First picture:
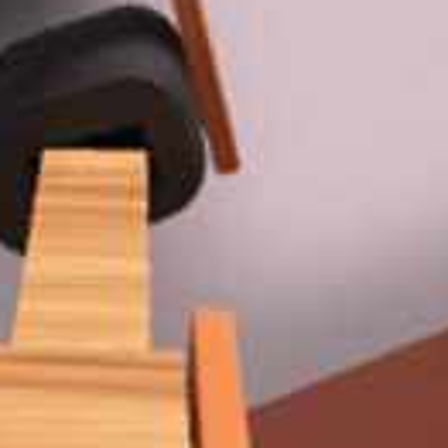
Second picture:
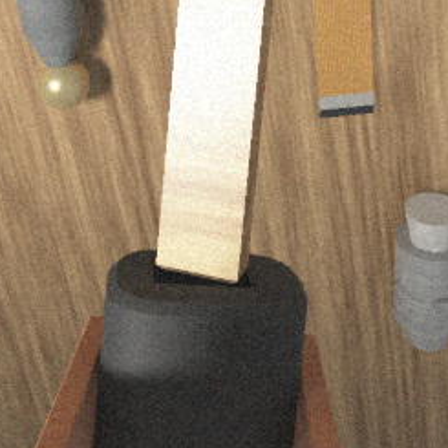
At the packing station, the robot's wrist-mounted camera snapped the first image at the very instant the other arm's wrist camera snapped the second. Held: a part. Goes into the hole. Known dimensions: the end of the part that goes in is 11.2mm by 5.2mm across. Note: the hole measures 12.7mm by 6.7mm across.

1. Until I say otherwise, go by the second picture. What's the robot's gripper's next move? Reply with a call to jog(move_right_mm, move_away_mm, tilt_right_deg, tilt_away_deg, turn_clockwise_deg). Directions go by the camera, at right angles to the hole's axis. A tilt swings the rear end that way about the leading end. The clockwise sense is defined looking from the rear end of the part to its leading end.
jog(0.0, -0.1, 0, 0, -21)

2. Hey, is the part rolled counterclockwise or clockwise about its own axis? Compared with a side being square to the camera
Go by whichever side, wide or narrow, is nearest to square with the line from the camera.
Clockwise

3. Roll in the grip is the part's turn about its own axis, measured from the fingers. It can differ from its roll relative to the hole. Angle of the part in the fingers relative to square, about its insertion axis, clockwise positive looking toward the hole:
-3°

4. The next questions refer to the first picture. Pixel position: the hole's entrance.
(94, 169)

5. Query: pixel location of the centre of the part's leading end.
(94, 171)

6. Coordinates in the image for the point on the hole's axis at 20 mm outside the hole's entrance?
(89, 247)

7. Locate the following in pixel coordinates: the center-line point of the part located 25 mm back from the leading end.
(87, 270)

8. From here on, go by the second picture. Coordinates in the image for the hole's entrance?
(201, 272)

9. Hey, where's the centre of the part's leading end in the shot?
(201, 270)

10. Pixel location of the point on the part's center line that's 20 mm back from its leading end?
(215, 123)

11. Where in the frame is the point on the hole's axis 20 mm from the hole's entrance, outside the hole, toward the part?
(215, 125)

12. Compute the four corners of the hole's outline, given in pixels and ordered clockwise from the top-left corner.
(154, 260), (246, 264), (251, 285), (153, 281)

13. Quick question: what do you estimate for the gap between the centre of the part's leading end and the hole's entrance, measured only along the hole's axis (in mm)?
0.2

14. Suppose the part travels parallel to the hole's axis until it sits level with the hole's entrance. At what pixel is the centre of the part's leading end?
(201, 272)

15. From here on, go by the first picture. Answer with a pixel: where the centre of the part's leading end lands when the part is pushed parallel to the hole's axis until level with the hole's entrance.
(94, 171)

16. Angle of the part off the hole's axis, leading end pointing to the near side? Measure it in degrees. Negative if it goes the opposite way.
0

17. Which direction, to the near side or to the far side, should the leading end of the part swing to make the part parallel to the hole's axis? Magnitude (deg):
0°
